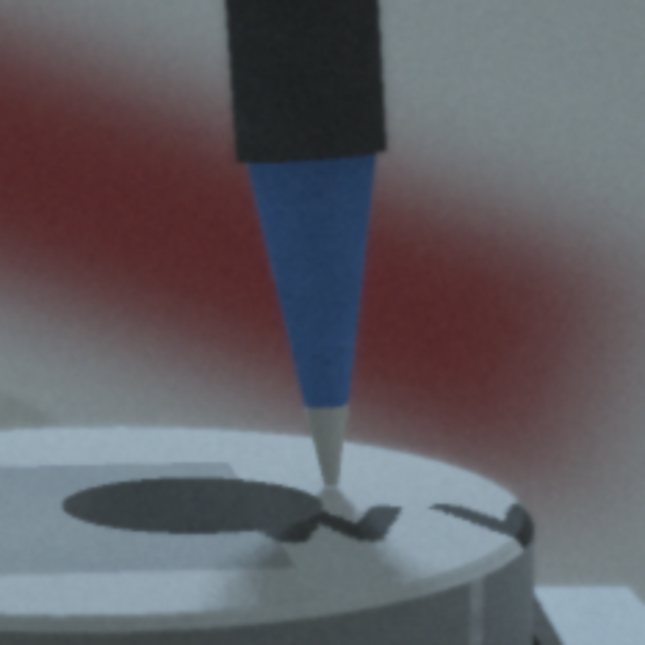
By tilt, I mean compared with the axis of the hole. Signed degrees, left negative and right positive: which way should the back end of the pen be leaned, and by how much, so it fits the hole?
+4.0°

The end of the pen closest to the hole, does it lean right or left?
It leans right.

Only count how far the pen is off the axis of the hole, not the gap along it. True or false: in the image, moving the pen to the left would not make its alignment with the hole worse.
True

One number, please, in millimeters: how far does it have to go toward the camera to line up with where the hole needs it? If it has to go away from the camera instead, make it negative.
+4 mm
